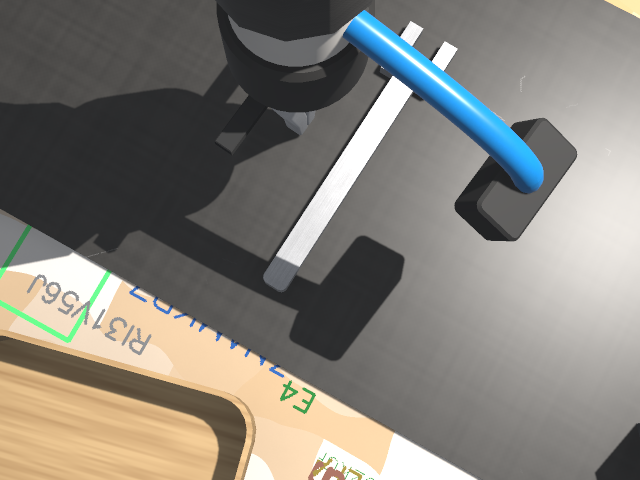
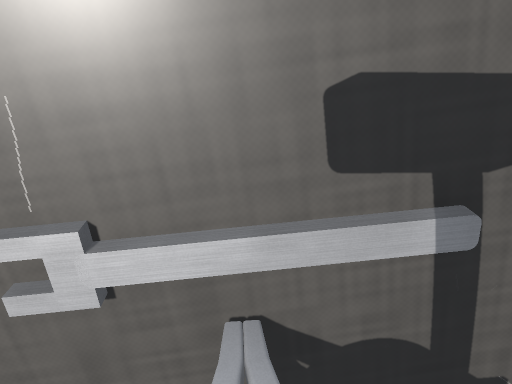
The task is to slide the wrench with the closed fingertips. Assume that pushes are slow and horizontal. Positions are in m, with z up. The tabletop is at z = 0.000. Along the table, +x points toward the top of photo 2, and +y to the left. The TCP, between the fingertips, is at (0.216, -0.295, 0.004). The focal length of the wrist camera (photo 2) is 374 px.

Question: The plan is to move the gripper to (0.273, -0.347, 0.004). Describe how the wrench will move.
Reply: It slides, and turns counterclockwise by about 15° (seen from above).

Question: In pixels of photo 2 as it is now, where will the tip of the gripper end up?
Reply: (386, 202)
